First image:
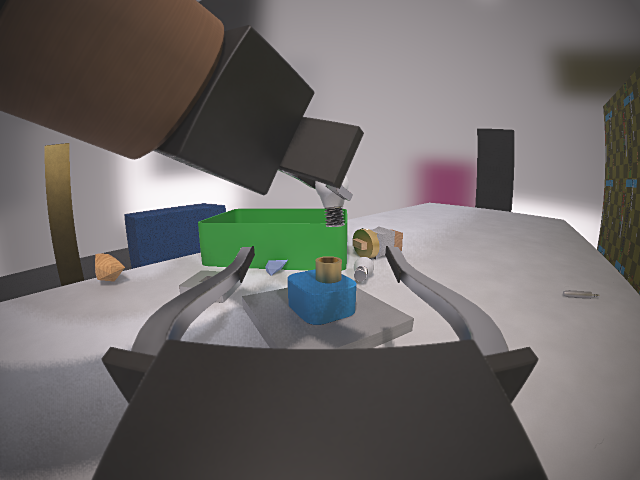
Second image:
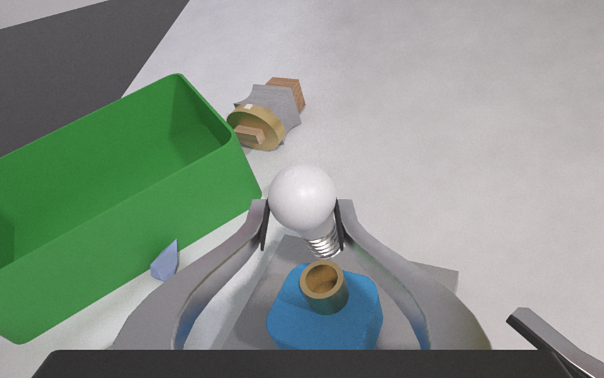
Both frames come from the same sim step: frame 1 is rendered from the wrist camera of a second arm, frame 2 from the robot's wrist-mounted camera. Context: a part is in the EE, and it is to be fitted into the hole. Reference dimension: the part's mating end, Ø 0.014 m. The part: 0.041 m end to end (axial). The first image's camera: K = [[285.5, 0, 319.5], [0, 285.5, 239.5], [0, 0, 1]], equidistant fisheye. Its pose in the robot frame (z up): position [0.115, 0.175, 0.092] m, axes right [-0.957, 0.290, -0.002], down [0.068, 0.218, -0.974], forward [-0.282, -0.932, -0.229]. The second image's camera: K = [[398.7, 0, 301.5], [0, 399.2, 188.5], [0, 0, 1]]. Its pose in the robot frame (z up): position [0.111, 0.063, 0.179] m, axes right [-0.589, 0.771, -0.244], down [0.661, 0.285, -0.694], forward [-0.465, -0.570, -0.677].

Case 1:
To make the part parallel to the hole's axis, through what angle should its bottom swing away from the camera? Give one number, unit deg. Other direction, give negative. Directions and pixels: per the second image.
1
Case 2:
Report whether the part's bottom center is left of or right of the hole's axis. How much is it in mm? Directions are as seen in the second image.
7 mm right
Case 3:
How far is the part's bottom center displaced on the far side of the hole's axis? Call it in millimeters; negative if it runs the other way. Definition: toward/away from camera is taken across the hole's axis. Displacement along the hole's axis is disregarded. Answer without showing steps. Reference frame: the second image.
-6
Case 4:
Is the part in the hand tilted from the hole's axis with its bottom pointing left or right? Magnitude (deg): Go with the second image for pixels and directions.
6° right
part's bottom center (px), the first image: x=335, y=225
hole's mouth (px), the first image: x=328, y=260
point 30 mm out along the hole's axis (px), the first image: x=328, y=220
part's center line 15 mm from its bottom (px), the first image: x=333, y=204
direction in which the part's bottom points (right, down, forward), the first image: [0.08, 0.98, 0.17]
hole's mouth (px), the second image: x=321, y=278
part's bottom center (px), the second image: x=327, y=246
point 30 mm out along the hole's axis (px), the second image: x=305, y=237
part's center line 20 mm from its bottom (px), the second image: x=310, y=213
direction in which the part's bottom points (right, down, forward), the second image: [0.34, 0.67, 0.66]
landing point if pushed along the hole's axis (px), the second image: x=339, y=283
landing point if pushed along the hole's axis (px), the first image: x=334, y=263
